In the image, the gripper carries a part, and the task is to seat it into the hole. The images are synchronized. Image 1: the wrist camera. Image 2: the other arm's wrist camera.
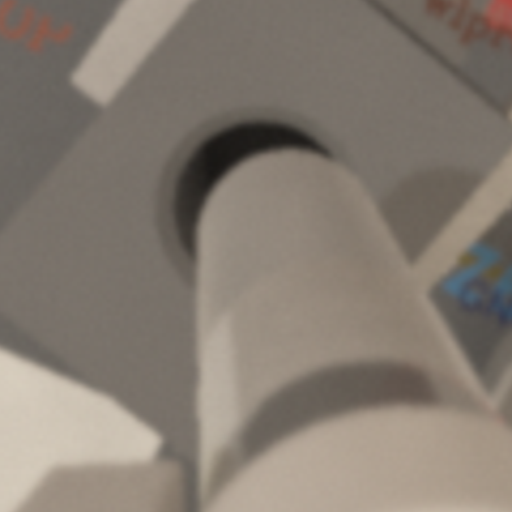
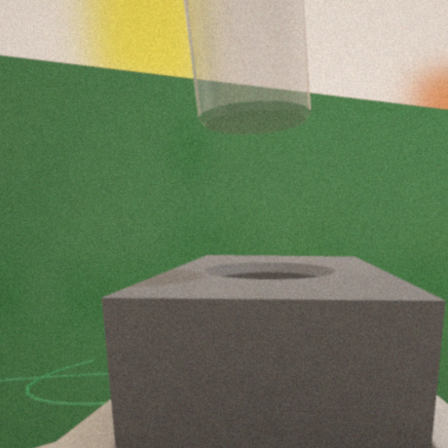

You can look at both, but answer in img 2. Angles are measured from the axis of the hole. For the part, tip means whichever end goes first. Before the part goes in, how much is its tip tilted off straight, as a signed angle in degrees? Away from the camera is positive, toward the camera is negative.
+2.1°
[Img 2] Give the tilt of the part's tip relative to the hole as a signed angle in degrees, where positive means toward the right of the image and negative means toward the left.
+5.3°
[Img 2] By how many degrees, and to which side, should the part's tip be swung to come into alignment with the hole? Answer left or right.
5.3 degrees, left
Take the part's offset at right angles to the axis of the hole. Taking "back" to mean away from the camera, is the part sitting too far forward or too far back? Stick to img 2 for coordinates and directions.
too far forward
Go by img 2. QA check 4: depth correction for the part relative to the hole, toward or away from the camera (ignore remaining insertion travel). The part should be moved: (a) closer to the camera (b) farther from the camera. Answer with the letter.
b
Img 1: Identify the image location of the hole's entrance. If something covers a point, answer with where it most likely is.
(260, 210)
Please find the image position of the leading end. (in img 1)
(288, 236)
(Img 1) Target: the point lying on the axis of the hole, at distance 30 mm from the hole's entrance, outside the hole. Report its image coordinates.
(244, 260)
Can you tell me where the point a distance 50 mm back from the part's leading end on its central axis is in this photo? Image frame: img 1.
(328, 380)
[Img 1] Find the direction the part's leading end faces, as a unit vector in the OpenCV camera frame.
[-0.15, -0.15, 0.98]
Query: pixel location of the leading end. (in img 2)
(256, 123)
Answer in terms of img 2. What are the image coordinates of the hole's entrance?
(270, 269)
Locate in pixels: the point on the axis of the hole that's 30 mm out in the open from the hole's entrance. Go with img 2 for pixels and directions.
(270, 104)
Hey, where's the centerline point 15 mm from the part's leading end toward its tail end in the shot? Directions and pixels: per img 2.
(246, 23)
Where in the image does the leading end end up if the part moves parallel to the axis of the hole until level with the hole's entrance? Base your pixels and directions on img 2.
(257, 272)
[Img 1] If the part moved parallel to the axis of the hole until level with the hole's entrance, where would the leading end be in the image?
(296, 197)
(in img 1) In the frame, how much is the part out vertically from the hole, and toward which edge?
1.6 mm, toward the top edge
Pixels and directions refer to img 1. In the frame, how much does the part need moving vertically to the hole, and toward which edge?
1.6 mm, toward the bottom edge
